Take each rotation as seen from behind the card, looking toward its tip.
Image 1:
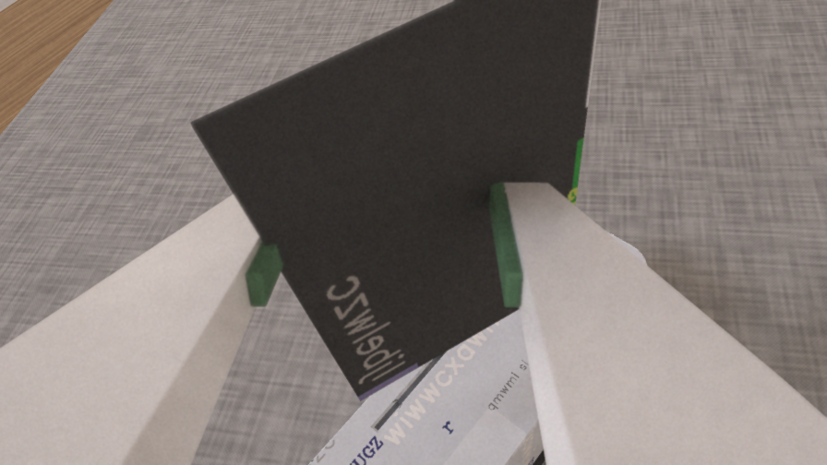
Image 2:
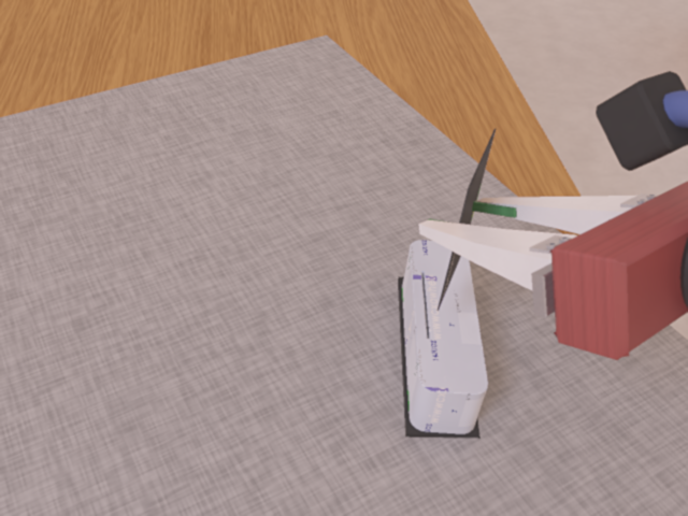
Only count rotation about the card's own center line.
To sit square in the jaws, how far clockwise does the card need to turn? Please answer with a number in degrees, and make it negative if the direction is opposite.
30

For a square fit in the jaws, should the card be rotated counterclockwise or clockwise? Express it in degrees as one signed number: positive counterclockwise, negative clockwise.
-30
